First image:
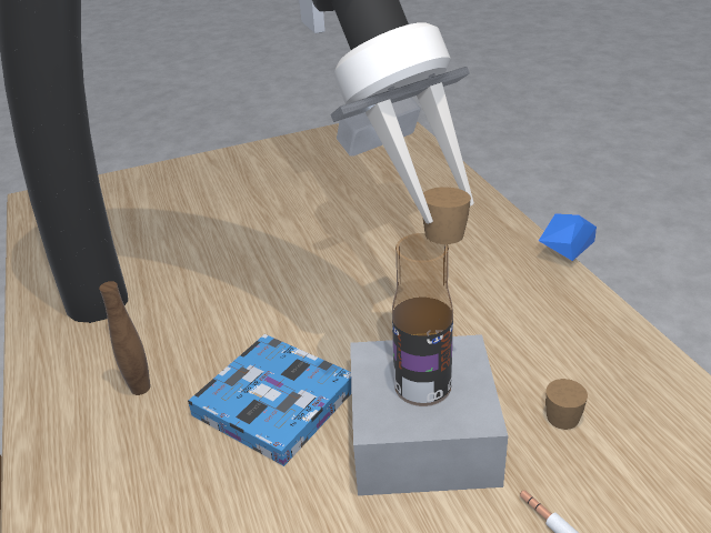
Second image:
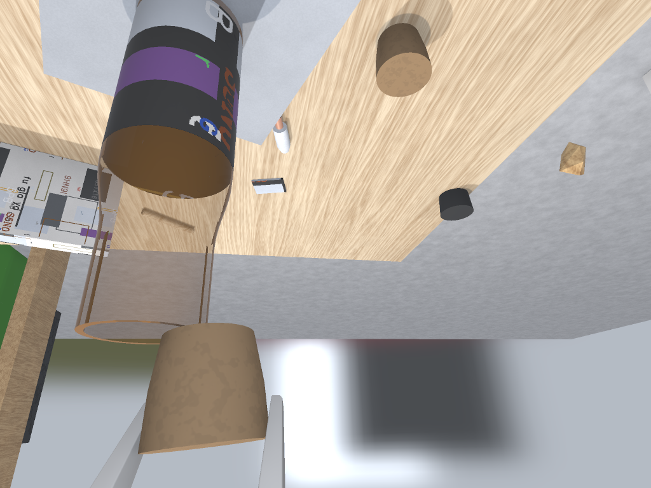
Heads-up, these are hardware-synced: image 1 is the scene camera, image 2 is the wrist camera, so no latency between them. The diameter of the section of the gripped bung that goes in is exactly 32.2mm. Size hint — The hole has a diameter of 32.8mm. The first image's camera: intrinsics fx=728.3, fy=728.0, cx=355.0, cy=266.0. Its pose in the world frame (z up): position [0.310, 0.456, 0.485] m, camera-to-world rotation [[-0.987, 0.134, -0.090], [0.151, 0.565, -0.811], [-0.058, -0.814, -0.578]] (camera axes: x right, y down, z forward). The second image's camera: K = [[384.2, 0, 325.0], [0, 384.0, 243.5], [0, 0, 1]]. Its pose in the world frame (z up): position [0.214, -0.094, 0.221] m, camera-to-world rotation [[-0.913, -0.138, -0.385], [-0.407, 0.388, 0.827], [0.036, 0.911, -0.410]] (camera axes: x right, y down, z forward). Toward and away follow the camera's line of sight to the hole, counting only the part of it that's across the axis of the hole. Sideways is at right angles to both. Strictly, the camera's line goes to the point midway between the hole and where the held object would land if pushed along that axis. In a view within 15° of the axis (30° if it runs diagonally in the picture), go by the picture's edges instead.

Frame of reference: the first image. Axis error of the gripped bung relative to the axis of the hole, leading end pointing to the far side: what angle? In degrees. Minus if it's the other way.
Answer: -6

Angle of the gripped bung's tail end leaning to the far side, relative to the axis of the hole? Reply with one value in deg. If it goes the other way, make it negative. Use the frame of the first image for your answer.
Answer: 6

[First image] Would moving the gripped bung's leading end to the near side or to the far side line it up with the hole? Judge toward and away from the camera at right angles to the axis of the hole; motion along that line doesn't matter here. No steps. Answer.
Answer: Near side

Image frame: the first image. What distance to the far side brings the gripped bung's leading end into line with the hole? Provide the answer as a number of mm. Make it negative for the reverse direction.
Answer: -13.1
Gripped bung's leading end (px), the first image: [444, 235]
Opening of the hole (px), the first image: [422, 247]
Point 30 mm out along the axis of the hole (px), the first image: [421, 210]
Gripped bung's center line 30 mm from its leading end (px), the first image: [446, 197]
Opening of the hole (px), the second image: [144, 334]
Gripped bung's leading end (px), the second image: [209, 336]
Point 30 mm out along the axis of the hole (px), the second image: [127, 442]
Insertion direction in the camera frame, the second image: [-0.04, -0.91, 0.41]
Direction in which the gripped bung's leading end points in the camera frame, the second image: [-0.12, -0.88, 0.46]
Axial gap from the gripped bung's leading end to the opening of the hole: 1.5 mm
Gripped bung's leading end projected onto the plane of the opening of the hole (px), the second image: [209, 331]
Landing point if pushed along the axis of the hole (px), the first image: [444, 237]

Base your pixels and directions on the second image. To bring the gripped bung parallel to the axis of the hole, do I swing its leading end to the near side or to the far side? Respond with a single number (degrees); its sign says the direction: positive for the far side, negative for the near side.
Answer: -5

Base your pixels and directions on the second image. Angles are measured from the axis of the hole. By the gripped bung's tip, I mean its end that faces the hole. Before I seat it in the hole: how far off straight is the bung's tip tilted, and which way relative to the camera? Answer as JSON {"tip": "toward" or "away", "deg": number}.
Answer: {"tip": "away", "deg": 5}
